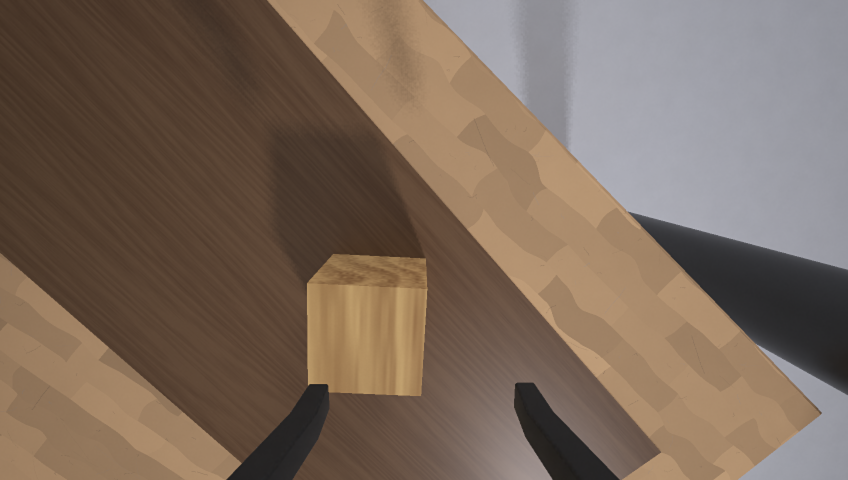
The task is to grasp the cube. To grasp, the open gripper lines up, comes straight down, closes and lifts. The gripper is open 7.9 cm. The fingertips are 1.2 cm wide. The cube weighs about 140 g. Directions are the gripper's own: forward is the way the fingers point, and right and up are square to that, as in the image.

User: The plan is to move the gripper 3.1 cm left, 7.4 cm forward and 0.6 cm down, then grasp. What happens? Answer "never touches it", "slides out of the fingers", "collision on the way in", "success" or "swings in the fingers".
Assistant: success

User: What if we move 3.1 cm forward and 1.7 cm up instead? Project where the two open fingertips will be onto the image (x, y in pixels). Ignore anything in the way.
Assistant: (341, 328) and (501, 327)

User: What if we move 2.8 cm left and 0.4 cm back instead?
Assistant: (259, 402) and (448, 401)

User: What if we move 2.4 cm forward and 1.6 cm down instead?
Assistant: (342, 397) and (501, 396)

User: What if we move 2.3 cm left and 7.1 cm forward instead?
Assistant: (317, 326) and (448, 325)

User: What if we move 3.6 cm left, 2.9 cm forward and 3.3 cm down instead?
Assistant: (276, 420) and (429, 419)

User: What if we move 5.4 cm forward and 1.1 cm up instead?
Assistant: (350, 320) and (492, 319)
